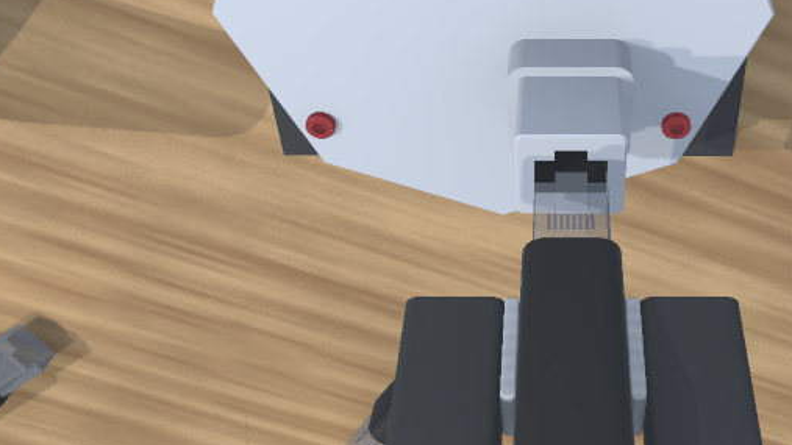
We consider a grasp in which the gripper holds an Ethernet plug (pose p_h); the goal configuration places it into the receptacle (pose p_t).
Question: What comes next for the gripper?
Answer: It's lined up and straight, so push it straight in.
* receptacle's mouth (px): (570, 177)
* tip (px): (570, 196)
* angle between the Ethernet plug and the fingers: 6°
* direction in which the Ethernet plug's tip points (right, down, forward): [0.00, -0.59, 0.81]
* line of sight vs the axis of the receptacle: 43°
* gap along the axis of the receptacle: 4.8 mm
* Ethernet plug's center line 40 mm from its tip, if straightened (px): (573, 420)
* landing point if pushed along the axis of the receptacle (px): (570, 176)
